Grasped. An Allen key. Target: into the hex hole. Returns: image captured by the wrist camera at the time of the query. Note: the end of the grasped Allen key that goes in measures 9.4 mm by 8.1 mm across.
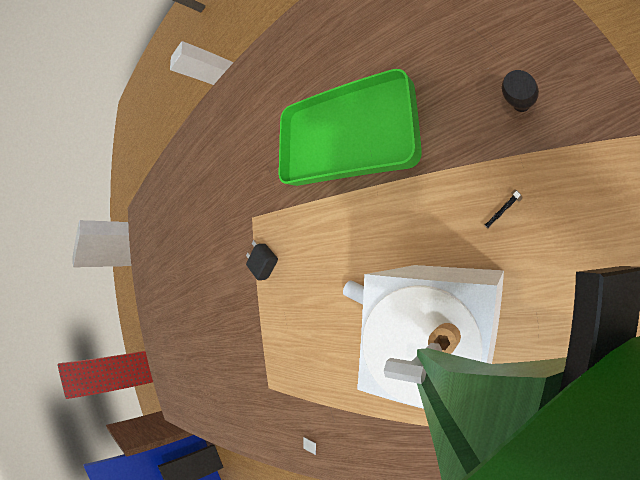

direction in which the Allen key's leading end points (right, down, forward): [0.60, 0.07, 0.80]
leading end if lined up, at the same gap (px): [438, 346]
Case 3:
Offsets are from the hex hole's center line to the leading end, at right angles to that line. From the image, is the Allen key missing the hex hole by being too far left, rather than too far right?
Yes
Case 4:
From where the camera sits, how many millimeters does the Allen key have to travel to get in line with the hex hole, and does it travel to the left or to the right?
2.1 mm, to the right
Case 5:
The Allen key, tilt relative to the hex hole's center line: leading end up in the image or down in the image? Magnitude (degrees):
down, 3°
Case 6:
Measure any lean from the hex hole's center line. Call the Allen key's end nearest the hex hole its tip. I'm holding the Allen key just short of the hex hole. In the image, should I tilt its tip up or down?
Up
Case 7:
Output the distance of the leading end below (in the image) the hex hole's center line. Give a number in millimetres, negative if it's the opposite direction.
2.4
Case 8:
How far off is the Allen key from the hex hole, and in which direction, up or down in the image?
2.4 mm down
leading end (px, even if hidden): [434, 350]
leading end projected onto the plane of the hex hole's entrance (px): [438, 346]
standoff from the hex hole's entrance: 7.0 mm
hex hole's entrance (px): [442, 342]
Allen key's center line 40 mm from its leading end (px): [410, 375]
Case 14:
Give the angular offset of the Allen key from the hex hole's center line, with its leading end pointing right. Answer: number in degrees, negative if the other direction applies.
-2
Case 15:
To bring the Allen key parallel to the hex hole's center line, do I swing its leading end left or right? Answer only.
right
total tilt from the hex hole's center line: 3°
